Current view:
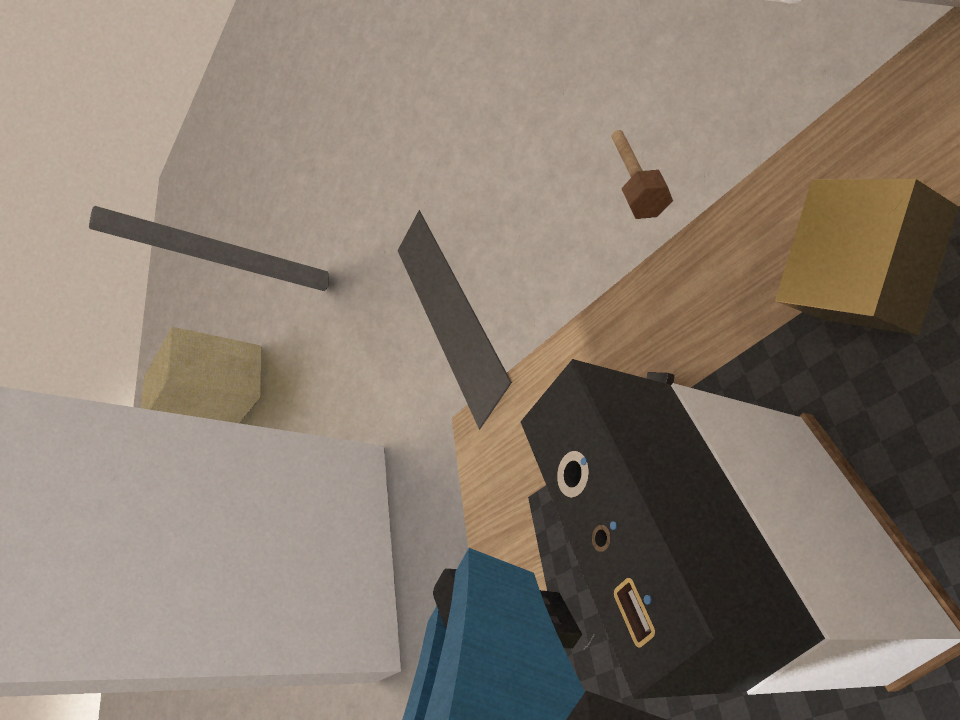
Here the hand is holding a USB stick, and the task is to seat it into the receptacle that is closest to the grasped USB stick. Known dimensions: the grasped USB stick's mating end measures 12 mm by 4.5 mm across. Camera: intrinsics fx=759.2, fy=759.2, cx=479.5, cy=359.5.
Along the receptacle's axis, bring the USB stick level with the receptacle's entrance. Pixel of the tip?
[623, 620]
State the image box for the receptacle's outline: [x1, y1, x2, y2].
[616, 581, 652, 643]
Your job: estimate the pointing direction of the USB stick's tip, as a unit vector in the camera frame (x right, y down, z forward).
[0.84, 0.24, 0.49]
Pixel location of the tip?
[566, 620]
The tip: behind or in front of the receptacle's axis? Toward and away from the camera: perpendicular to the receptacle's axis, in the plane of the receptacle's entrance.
Behind
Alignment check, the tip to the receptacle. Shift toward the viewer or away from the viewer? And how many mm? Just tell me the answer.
Toward, 3.2 mm
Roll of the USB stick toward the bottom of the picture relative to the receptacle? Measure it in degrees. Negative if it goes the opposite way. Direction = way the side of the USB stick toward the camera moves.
-14
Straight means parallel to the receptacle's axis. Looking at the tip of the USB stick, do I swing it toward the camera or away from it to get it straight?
Away
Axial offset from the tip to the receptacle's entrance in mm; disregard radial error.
17.4 mm
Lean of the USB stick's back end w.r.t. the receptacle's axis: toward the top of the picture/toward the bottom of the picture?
Up
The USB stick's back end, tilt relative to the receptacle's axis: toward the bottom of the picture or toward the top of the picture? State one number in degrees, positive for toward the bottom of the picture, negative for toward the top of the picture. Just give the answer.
-3
